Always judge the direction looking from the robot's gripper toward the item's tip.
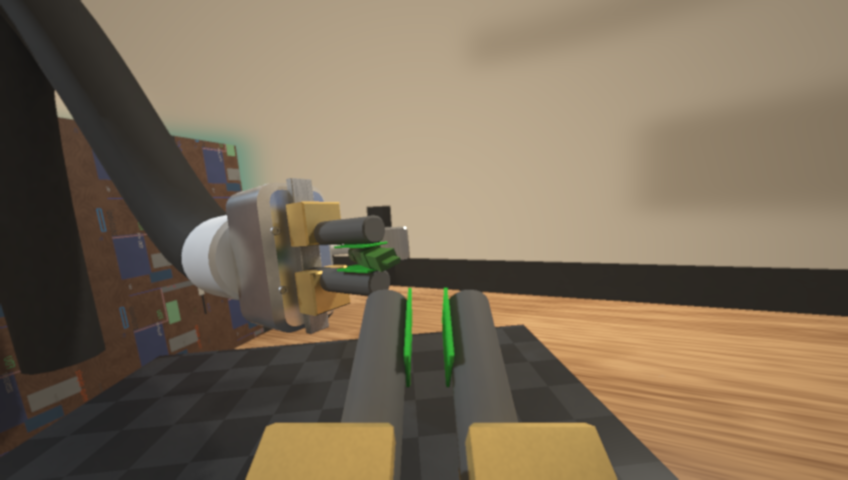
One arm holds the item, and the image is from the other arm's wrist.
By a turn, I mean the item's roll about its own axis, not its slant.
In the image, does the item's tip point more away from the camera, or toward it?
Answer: Toward

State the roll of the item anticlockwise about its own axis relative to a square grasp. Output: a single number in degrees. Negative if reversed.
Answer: -18.7

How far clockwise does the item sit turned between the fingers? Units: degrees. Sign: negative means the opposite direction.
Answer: 18.7
